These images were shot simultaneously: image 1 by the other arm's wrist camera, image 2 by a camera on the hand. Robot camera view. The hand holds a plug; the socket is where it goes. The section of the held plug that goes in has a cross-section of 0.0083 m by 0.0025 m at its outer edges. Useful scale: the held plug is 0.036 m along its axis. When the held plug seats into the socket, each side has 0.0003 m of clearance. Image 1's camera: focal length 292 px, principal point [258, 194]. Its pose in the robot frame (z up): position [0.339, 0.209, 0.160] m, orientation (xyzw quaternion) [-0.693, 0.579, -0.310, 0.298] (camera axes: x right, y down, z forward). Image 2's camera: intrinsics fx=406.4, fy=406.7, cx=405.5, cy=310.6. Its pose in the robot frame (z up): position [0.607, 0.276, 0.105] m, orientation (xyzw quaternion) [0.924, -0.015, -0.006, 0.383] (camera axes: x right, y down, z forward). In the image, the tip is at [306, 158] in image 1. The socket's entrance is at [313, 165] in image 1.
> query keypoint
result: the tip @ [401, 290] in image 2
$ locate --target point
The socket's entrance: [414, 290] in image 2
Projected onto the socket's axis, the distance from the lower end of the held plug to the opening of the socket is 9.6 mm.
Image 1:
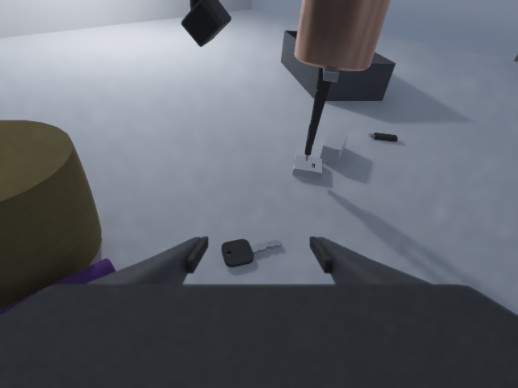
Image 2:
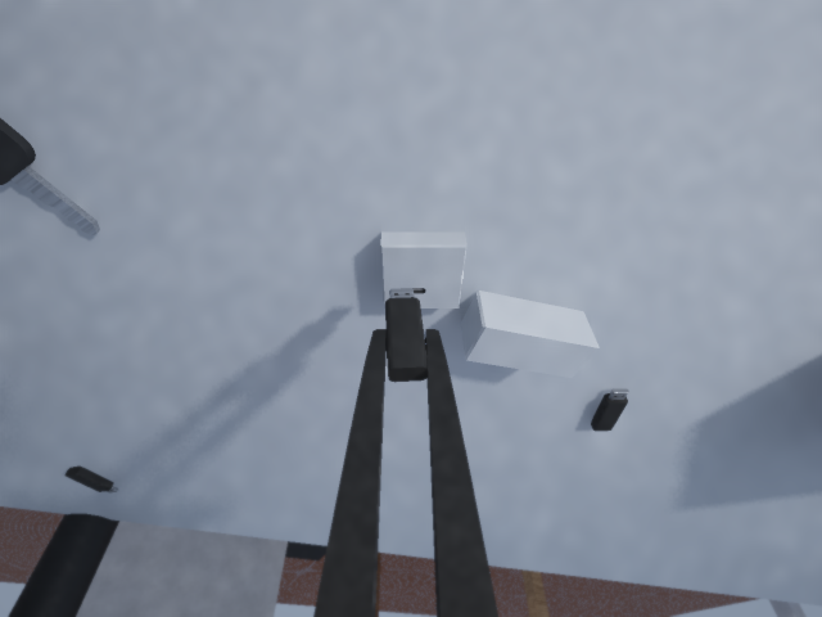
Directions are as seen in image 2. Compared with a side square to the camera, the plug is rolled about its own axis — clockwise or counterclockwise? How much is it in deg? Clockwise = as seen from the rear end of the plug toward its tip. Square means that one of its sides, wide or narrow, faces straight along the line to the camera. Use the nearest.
clockwise, 3°

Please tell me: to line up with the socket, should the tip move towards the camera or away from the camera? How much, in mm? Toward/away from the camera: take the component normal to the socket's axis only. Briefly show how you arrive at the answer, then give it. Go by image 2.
Image 2: tip at [401, 290], socket at [414, 290]
Image 1: tip at [306, 158], socket at [313, 165]
Let g be the gap along the axis, d the offset away from image 2's camera, and s the offset to the right in image 2
s ≈ -4.5 mm
In image 2 it looks -0.2 mm out along the axis: 0.67 g + 0.74 d + 0.02 s = -0.2
In image 1 it looks -8.3 mm across the axis (right is positive): 0.99 d - 0.11 s = -8.3
Solving: g = 9.6 mm, d = -8.9 mm
=> away, 8.9 mm

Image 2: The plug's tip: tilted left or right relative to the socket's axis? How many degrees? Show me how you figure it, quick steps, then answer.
Tip at [401, 290]
30 mm back along its center line: [406, 358]
If it were straight, that would be at [400, 360]
The difference has a component of 6.2 px right
At about 3.46 px/mm, that's 6.2 / 3.46 = 1.8 mm
Its rear end leans asin(1.8 / 30) = 3° that way, so its tip points left
=> left, 3°

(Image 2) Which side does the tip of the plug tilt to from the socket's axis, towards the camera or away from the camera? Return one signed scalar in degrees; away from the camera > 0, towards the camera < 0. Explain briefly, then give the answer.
If it were straight, the plug would be seen about 42° from end-on
It's seen about 41° from end-on
Its rear end leans 42 - 41 = 1° towards the camera, so its tip points away from the camera
=> 1

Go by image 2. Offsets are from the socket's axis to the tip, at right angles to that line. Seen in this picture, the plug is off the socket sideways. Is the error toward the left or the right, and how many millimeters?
Toward the left, 4.5 mm

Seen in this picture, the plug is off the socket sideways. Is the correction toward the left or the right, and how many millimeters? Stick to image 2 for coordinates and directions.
Toward the right, 4.5 mm

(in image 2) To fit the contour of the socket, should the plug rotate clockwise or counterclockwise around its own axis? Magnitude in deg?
0°

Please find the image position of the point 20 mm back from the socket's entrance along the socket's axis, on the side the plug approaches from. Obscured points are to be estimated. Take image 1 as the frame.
[317, 149]

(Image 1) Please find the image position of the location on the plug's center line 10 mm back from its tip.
[308, 150]

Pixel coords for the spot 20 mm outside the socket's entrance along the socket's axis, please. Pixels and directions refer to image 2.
[414, 330]

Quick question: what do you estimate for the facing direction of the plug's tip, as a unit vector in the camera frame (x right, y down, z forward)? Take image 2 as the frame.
[-0.06, -0.69, 0.73]

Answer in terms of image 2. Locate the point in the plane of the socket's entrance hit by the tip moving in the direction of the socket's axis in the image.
[401, 272]

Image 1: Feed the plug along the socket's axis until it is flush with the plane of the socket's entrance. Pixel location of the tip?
[304, 166]

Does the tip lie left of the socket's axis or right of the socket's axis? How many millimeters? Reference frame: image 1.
left, 8.4 mm

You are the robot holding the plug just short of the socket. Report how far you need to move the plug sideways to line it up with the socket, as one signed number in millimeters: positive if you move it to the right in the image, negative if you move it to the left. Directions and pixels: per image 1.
+8.4 mm
